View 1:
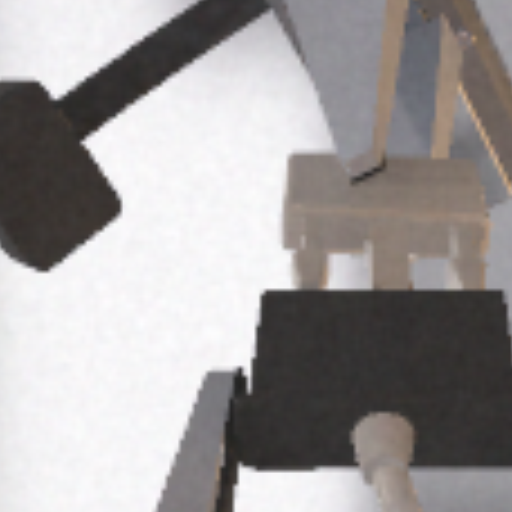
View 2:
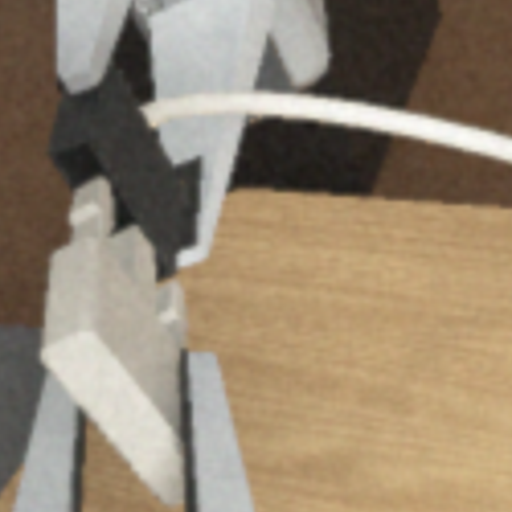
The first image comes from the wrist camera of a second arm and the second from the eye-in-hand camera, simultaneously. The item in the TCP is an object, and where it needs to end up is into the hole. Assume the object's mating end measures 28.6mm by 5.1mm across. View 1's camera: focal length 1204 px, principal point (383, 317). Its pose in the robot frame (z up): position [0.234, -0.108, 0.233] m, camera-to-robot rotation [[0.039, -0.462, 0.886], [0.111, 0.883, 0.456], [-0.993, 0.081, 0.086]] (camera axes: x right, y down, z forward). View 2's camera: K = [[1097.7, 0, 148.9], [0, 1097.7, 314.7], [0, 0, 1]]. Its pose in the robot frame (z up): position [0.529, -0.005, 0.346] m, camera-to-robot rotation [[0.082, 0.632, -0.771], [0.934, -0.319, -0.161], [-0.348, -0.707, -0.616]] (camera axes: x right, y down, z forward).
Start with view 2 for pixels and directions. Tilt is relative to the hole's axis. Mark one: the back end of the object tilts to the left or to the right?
right
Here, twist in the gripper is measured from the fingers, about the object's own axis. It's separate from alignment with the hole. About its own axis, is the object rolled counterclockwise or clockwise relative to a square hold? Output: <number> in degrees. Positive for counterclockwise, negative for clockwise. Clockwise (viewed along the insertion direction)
31
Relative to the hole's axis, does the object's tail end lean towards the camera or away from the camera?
towards
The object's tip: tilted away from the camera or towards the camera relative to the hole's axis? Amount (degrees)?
5° away
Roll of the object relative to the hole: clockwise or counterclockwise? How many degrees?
4° counterclockwise
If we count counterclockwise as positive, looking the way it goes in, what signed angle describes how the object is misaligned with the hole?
4°
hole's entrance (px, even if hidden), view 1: (383, 314)
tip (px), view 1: (390, 302)
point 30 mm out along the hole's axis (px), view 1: (382, 198)
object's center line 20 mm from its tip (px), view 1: (386, 238)
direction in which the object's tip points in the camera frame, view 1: [0.03, 0.50, -0.87]
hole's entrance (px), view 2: (114, 216)
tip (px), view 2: (131, 242)
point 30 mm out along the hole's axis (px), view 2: (94, 336)
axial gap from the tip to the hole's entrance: 7.7 mm
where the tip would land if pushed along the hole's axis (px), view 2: (135, 215)
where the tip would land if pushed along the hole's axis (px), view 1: (391, 335)
